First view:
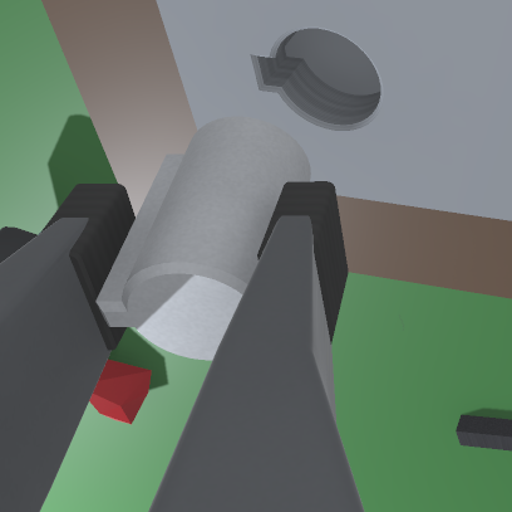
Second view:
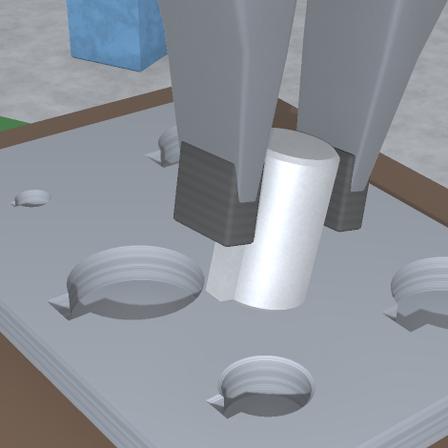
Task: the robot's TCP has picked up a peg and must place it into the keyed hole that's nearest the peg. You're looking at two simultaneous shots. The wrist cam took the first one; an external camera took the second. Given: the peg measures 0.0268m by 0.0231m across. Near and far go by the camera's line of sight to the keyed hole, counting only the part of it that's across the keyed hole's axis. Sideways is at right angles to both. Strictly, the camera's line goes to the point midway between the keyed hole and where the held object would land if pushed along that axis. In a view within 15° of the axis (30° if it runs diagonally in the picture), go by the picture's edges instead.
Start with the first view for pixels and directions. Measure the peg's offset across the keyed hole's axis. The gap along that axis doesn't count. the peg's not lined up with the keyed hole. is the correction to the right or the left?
to the right

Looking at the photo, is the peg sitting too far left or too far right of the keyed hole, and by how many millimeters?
Too far left, 2.7 mm

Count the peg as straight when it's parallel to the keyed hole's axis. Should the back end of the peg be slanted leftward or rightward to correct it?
It should be slanted leftward.

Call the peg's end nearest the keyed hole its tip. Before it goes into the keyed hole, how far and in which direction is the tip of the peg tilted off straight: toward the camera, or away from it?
7.9° away from the camera

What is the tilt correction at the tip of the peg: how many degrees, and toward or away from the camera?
7.9° toward the camera

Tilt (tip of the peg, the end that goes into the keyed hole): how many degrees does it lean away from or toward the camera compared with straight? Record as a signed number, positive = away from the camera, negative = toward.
7.9°
